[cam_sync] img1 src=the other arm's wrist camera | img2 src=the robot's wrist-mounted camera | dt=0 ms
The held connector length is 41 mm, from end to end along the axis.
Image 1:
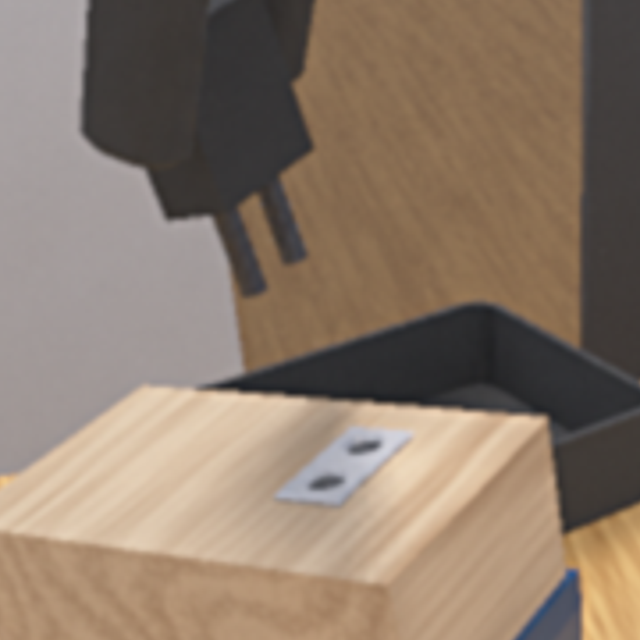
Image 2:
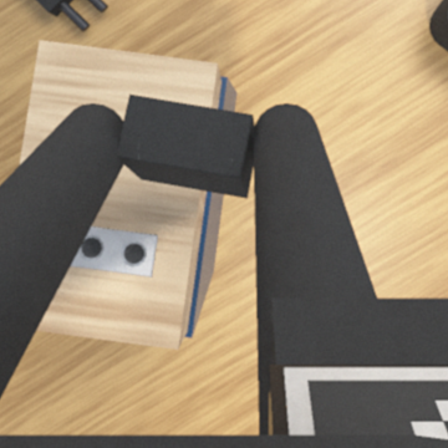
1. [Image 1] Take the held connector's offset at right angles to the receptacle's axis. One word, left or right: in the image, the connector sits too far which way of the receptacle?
left
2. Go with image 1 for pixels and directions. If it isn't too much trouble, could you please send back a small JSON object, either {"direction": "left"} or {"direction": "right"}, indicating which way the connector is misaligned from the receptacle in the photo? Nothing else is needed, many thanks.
{"direction": "left"}
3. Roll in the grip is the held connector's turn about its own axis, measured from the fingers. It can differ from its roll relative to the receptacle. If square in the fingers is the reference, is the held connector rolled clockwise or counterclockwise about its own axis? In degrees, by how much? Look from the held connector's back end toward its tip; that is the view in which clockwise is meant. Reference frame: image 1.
Clockwise, 11°
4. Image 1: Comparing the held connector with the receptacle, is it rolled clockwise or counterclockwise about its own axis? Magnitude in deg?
Clockwise, 3°
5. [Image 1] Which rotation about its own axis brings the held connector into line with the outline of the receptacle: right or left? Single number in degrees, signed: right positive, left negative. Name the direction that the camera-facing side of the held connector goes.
3
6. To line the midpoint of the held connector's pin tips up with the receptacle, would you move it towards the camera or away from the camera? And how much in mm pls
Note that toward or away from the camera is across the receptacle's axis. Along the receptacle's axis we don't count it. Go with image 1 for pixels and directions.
Towards, 33.7 mm
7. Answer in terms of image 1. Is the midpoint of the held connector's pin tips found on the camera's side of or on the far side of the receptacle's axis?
Far side
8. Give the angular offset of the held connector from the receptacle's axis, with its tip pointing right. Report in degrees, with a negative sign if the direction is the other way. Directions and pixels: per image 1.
8
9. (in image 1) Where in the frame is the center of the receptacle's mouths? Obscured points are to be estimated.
[344, 461]
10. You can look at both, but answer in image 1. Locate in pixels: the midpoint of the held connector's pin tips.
[275, 275]
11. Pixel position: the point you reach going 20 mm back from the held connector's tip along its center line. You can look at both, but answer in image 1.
[230, 155]
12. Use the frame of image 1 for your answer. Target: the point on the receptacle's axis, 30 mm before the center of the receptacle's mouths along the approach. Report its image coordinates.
[305, 273]
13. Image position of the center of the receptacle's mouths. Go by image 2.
[112, 250]
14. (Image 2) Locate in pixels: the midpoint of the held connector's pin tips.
[206, 174]
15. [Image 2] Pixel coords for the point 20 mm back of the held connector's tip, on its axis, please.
[197, 157]
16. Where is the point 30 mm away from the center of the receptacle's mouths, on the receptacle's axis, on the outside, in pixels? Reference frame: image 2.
[87, 258]
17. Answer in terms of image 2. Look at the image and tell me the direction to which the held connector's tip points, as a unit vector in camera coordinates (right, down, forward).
[0.05, 0.22, 0.97]
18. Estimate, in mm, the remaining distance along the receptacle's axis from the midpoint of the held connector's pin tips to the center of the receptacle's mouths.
19.4 mm
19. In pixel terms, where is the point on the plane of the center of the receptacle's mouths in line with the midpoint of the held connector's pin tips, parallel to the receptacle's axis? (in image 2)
[211, 177]
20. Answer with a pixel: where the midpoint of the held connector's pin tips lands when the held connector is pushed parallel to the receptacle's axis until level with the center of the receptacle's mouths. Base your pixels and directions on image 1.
[299, 385]
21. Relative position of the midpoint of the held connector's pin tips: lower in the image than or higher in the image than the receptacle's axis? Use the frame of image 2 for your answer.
Higher
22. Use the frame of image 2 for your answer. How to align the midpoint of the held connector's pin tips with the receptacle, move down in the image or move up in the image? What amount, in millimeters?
Down, 20.3 mm
